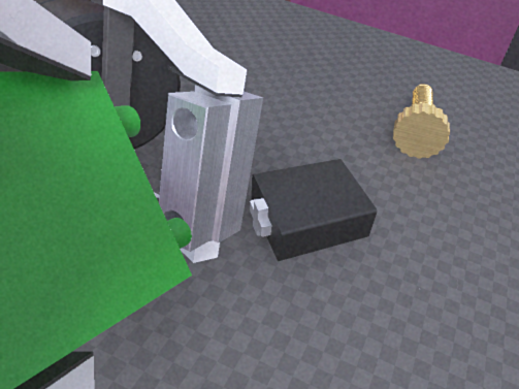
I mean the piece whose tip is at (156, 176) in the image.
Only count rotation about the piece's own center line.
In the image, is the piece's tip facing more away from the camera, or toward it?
away
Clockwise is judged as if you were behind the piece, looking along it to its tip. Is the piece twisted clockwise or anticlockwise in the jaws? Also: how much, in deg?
anticlockwise, 18°
